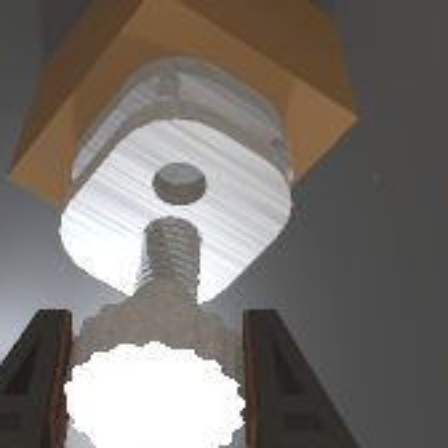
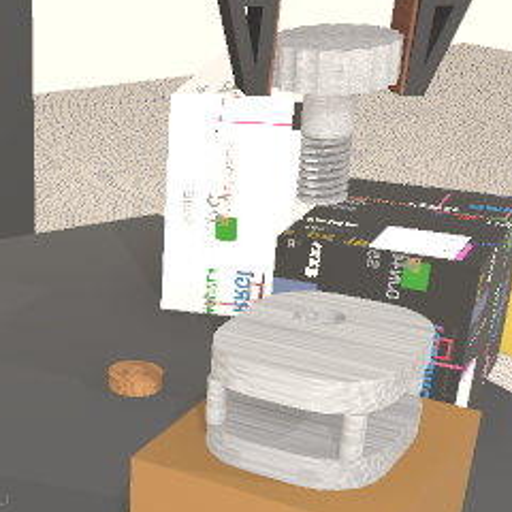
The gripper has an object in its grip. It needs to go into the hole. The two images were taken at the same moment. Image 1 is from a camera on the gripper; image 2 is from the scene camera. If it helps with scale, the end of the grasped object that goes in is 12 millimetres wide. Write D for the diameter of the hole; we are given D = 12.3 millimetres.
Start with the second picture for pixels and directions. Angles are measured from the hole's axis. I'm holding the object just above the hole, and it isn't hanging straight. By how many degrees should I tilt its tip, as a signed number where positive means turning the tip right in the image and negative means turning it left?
-2°
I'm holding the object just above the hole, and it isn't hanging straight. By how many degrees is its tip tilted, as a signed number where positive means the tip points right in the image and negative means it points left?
2°
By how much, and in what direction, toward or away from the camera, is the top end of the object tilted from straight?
3° toward the camera
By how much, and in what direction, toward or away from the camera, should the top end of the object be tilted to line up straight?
3° away from the camera
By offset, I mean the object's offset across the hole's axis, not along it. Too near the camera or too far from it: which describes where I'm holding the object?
Too far from it.
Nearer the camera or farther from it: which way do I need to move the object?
Nearer the camera.
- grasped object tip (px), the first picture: (172, 237)
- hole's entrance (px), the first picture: (179, 184)
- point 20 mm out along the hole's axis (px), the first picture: (176, 246)
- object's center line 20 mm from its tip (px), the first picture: (163, 321)
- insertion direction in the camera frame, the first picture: [0.03, -0.44, 0.90]
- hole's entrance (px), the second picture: (319, 316)
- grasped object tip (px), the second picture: (321, 197)
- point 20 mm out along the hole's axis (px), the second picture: (329, 236)
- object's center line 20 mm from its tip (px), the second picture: (328, 112)
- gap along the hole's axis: 27 mm
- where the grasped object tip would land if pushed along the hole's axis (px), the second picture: (309, 303)
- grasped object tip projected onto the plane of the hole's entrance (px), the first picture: (177, 154)
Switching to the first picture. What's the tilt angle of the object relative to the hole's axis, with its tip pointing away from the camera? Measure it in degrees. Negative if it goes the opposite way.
-3
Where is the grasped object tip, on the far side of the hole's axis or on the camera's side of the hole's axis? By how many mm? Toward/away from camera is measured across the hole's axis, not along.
8 mm to the camera's side
